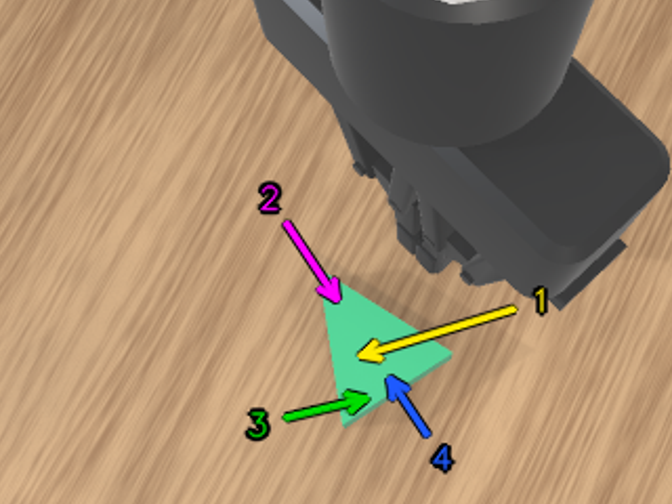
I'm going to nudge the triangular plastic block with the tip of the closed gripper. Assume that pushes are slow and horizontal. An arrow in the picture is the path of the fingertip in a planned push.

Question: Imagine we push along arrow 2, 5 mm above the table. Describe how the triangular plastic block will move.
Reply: It slides along with almost no turn.
